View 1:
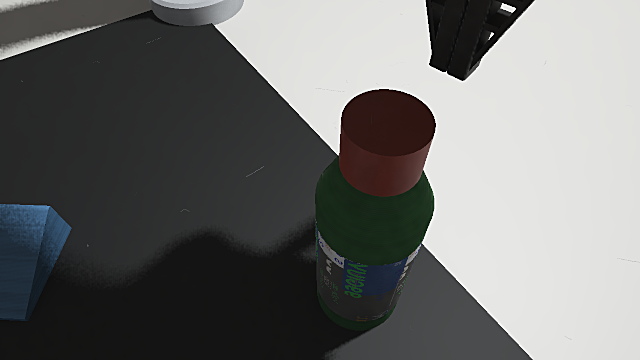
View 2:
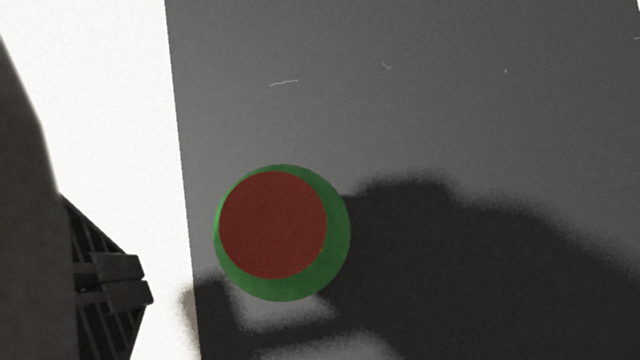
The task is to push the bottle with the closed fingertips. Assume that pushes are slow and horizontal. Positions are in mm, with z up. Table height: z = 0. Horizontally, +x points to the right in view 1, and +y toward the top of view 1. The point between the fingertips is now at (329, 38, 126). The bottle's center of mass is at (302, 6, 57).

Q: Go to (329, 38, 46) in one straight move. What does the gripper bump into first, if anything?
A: Nothing
